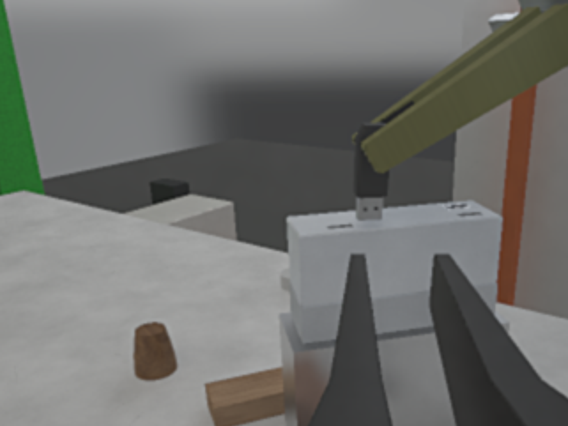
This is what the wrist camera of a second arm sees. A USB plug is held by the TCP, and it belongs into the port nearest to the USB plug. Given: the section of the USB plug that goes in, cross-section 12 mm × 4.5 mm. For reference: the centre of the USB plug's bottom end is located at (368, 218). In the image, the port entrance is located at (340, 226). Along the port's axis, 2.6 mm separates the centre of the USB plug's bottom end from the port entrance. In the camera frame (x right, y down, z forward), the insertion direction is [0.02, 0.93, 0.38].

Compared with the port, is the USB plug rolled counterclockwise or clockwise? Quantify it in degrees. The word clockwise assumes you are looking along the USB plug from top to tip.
Unclear from this view: somewhere between 7.0 deg clockwise and 26.0 deg counterclockwise. A closer look or another angle would help.
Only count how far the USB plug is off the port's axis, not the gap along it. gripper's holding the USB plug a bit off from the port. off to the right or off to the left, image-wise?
to the right
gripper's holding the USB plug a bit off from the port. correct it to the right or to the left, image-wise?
to the left
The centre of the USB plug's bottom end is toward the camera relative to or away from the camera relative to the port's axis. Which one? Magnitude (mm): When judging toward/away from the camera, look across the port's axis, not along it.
Can't tell exactly from this view: somewhere between 5.0 mm toward and 7.0 mm away. A closer look or another angle would help.
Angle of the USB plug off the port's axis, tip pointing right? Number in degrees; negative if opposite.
-2.6
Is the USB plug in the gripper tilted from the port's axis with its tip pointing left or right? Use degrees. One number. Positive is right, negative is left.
-2.6
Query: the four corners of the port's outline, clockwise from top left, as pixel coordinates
(326, 226), (351, 223), (353, 226), (328, 229)
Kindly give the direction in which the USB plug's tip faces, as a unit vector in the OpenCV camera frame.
[-0.02, 0.90, 0.43]
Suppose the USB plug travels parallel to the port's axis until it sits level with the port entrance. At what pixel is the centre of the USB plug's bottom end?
(368, 223)
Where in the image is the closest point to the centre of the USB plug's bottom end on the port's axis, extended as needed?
(340, 221)
